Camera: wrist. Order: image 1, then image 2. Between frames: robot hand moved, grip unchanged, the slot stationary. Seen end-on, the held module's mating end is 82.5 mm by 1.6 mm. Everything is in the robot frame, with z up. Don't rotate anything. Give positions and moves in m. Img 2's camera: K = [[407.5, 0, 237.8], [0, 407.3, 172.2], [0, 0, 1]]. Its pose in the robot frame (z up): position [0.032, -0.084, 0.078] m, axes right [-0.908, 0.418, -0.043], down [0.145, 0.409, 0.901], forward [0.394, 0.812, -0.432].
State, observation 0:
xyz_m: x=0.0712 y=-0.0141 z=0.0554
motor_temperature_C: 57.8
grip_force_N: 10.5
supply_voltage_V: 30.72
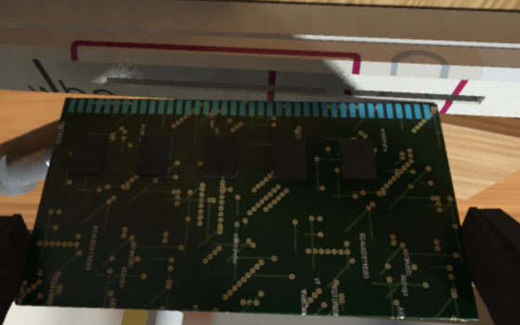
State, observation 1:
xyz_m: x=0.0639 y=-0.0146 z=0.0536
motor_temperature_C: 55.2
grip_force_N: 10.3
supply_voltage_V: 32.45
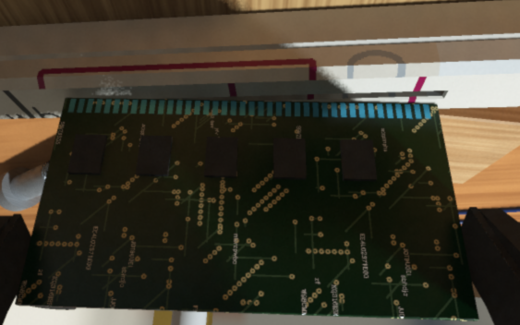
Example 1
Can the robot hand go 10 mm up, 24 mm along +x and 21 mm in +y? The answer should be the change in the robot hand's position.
x=0.0240 y=0.0210 z=0.0100
